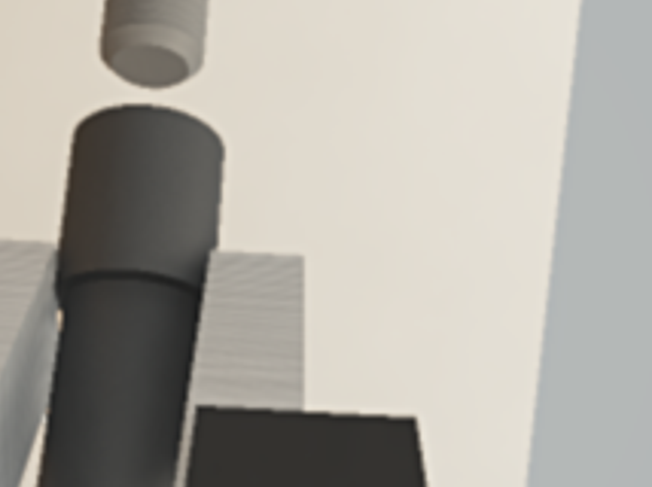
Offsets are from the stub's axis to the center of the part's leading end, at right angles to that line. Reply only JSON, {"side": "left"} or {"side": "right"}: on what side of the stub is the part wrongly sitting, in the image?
{"side": "right"}
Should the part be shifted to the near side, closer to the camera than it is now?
Yes
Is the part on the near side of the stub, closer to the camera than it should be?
No
